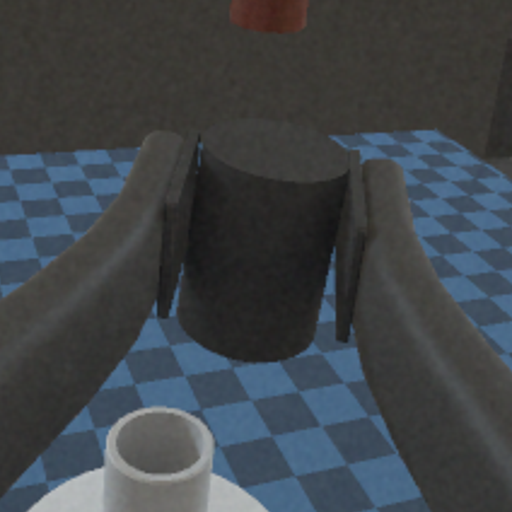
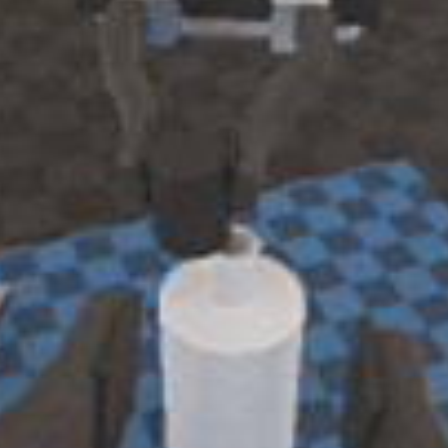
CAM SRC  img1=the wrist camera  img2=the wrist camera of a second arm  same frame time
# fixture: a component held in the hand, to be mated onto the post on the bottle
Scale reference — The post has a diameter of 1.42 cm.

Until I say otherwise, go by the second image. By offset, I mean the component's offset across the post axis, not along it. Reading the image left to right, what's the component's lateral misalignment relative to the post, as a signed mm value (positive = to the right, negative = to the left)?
-10.3 mm
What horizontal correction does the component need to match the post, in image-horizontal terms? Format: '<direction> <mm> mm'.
right 10.3 mm
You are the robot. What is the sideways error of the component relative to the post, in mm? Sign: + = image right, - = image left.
-10.3 mm
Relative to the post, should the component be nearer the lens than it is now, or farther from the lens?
Farther
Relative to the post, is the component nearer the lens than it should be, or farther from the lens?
Nearer
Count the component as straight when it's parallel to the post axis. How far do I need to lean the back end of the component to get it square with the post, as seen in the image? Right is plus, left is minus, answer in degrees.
3°
